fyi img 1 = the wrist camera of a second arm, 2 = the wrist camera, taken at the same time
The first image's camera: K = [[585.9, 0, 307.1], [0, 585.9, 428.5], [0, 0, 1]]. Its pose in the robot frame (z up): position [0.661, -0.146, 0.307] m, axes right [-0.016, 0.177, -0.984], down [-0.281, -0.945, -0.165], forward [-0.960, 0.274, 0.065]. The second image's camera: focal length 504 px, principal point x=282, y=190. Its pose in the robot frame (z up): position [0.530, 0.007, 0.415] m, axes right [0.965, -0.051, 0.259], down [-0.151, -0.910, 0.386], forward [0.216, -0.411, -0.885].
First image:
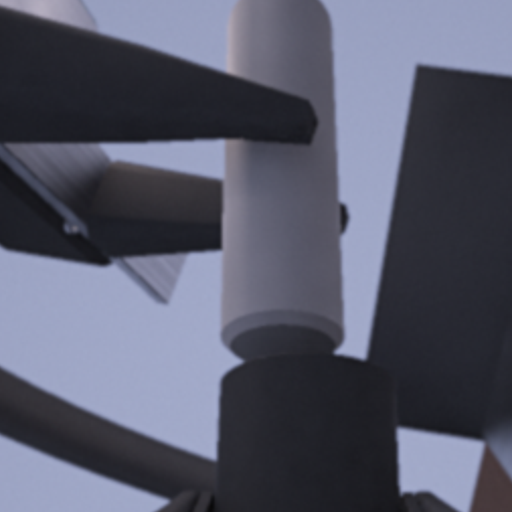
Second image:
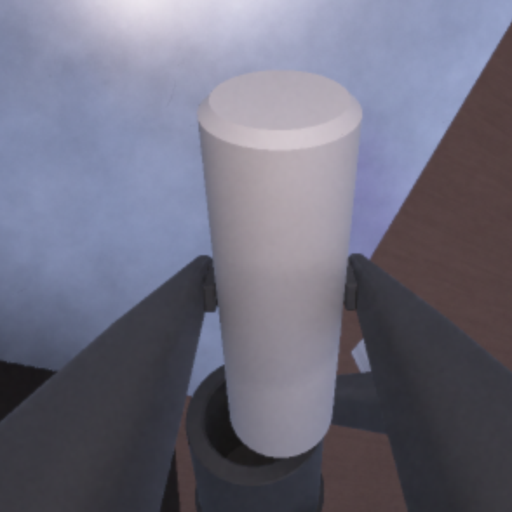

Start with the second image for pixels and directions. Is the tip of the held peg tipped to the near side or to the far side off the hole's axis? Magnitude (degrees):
1° to the far side
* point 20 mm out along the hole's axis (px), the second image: x=252, y=365
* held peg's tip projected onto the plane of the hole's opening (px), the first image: x=282, y=376
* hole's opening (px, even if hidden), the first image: x=307, y=386
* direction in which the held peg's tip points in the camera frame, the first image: [0.02, 0.96, -0.28]
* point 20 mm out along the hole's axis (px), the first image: x=307, y=302
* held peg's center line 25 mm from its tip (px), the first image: x=282, y=243
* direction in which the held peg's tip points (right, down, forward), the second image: [0.00, 0.82, 0.58]
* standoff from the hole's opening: 6.4 mm
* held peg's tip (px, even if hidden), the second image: x=281, y=410
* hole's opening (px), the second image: x=255, y=412

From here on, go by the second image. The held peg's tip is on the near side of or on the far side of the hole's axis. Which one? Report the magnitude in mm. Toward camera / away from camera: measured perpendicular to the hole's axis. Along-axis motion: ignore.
3.7 mm to the near side

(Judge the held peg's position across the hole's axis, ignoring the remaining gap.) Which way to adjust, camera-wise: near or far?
Far.
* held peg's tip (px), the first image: x=282, y=348
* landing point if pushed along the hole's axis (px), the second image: x=281, y=424

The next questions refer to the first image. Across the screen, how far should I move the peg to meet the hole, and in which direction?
5.3 mm to the right

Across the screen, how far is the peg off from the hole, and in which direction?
5.3 mm to the left
